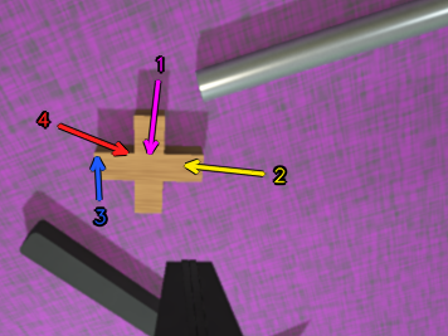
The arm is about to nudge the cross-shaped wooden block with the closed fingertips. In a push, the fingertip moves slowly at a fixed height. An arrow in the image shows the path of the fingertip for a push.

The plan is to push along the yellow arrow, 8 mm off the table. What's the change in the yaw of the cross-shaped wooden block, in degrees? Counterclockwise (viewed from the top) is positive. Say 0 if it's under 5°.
0
